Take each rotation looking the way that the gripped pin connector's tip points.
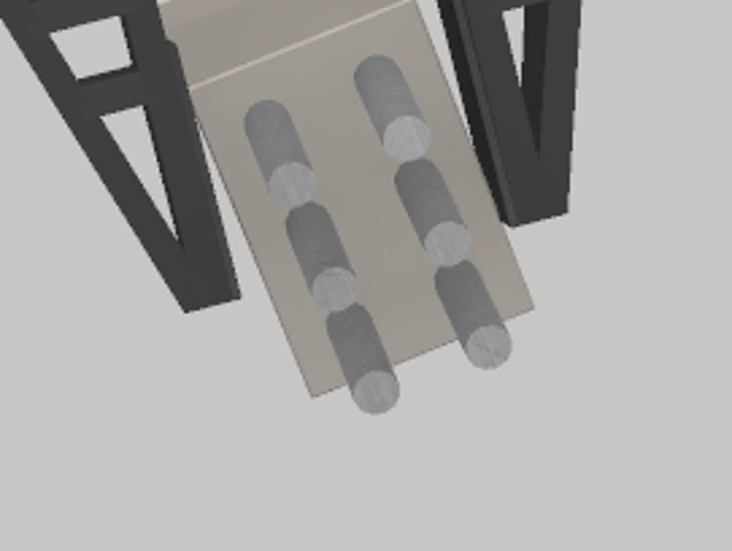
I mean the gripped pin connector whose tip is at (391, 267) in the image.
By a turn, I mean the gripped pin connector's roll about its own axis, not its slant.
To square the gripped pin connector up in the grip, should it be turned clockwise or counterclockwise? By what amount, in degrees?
counterclockwise, 8 degrees
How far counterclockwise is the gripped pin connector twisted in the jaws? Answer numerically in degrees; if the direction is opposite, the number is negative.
-8
